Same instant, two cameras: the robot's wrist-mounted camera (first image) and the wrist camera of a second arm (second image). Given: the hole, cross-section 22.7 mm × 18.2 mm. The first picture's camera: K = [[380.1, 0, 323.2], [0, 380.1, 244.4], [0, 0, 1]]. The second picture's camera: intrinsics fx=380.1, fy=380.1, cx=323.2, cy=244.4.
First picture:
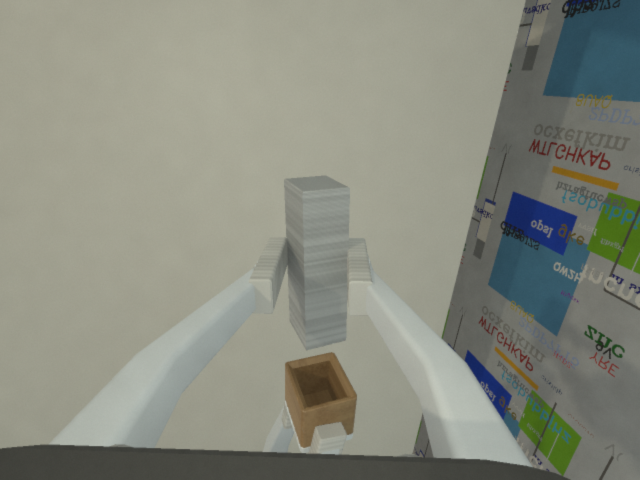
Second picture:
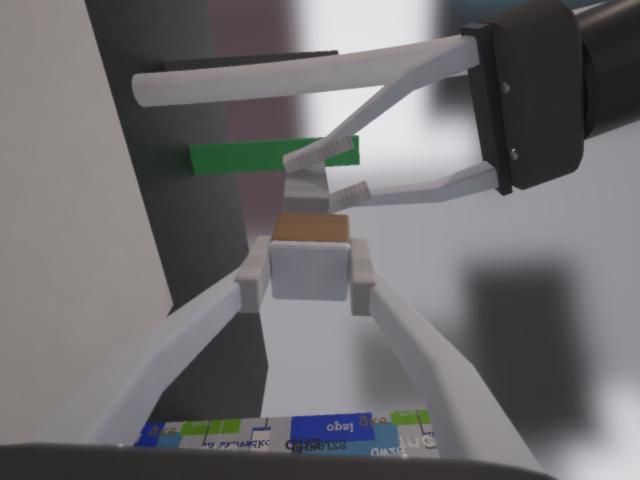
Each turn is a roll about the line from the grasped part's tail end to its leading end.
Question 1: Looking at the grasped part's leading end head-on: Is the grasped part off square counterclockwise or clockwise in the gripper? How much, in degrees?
24° clockwise
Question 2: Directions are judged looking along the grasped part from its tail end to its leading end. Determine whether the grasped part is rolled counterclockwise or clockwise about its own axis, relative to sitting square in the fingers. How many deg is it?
24° counterclockwise
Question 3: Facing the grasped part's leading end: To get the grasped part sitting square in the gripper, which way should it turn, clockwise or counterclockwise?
counterclockwise
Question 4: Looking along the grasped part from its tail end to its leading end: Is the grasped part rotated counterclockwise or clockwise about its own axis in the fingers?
counterclockwise
